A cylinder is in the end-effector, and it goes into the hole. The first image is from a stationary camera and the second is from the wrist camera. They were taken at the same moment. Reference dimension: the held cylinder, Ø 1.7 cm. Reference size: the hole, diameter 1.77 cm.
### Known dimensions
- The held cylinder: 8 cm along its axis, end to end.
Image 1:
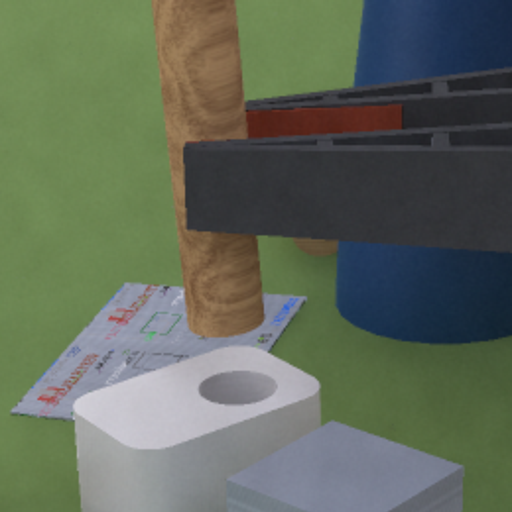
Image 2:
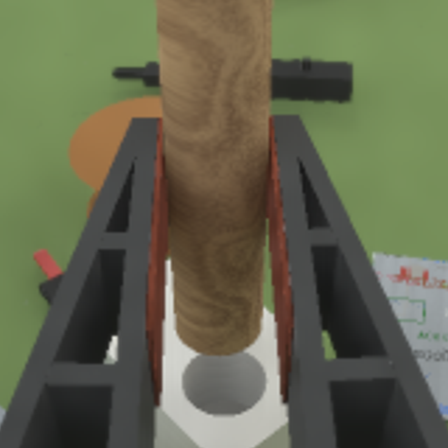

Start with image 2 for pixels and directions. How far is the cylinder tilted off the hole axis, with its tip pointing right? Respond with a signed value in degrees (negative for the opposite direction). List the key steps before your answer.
Tip at (218, 323)
50 mm back along its center line: (215, 105)
If it were straight, that would be at (214, 116)
The difference has a component of 1.7 px right
At about 6.46 px/mm, that's 1.7 / 6.46 = 0.3 mm
Its tail end leans asin(0.3 / 50) = 0° that way
Answer: 0

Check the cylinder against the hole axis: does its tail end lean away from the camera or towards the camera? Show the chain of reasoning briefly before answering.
Tip at (218, 323)
50 mm back along its center line: (215, 105)
If it were straight, that would be at (214, 116)
The difference has a component of 11.7 px away from the camera
At about 3.83 px/mm, that's 11.7 / 3.83 = 3.1 mm
Its tail end leans asin(3.1 / 50) = 4° that way, so its tip points towards the camera
Answer: away

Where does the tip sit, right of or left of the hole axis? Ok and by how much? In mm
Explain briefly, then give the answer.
Tip at (218, 323), hole at (224, 380)
Gap along the axis ≈ 17.0 mm
Pushed straight in, it lands at (219, 373)
Its miss has a component of 4.4 px left
Scale that way ≈ 4.8 px/mm
Offset = 4.4 / 4.8 = 0.9 mm
Answer: 0.9 mm left

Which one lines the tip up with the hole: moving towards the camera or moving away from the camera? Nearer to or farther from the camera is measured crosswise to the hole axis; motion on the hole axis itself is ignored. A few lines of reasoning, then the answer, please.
Image 2: tip at (218, 323), hole at (224, 380)
Image 1: tip at (226, 321), hole at (237, 387)
Let g be the gap along the axis, d the offset away from image 2's camera, and s the offset to the right in image 2
s ≈ -0.9 mm
In image 2 it looks 11.3 mm out along the axis: 0.57 g + 0.82 d = 11.3
In image 1 it looks 14.9 mm out along the axis: 0.9 g + 0.04 d + 0.44 s = 14.9
Solving: g = 16.9 mm, d = 2.0 mm
Answer: towards
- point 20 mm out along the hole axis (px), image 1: (235, 307)
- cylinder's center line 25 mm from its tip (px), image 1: (215, 217)
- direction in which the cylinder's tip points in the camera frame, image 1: [0.18, 0.87, 0.47]
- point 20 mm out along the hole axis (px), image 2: (223, 321)
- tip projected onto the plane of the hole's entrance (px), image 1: (228, 389)

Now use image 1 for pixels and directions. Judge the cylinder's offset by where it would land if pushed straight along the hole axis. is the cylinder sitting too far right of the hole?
no

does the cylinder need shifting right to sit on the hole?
yes
